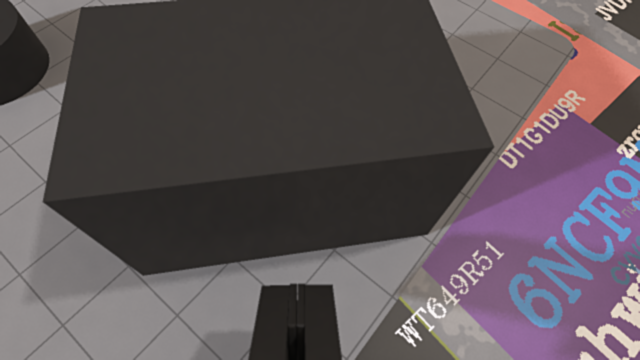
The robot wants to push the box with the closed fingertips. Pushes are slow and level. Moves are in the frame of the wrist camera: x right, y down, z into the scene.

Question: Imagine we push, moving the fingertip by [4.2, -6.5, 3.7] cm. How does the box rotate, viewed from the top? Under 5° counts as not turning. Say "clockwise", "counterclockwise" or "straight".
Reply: counterclockwise

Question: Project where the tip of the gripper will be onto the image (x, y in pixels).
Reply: [402, 127]

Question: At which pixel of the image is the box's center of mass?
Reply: [276, 135]

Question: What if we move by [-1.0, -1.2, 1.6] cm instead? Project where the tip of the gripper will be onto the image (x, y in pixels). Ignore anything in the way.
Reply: [273, 265]

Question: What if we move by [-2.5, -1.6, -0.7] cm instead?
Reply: [214, 267]

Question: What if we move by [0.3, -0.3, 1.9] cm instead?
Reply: [309, 286]

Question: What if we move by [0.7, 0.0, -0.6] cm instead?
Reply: [319, 317]

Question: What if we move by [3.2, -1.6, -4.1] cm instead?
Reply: [433, 301]

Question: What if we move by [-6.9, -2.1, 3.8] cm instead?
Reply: [140, 232]

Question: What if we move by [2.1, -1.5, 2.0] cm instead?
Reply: [356, 252]
